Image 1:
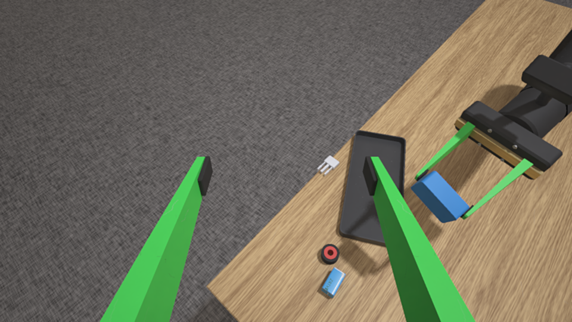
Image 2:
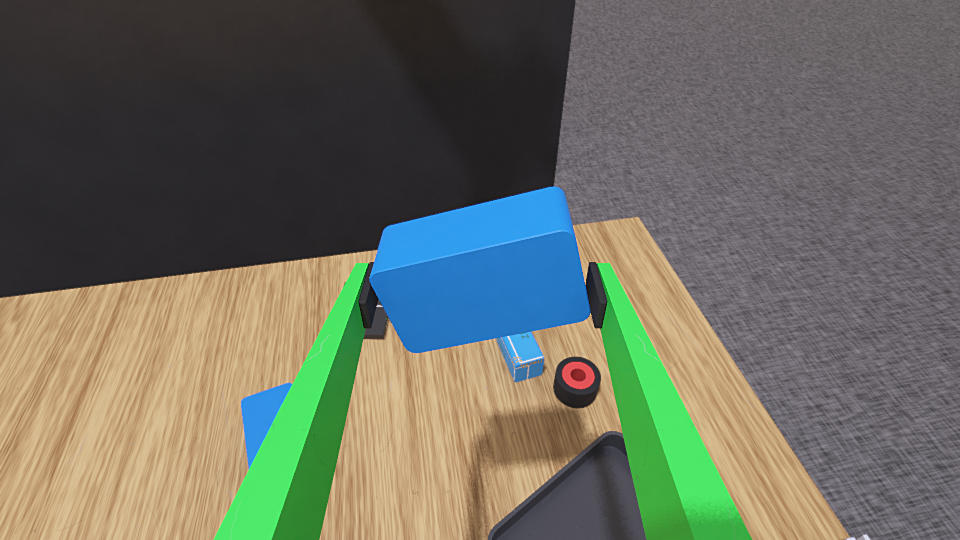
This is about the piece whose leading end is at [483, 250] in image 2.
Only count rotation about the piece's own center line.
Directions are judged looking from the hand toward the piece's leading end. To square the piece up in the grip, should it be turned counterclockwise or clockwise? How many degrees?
16° clockwise
